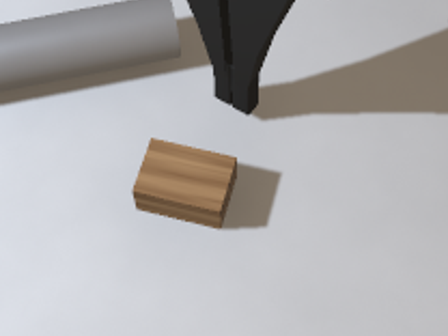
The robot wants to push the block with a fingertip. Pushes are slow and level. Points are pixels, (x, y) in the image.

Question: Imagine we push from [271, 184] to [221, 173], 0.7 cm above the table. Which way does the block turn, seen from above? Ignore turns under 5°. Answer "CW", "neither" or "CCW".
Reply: CCW
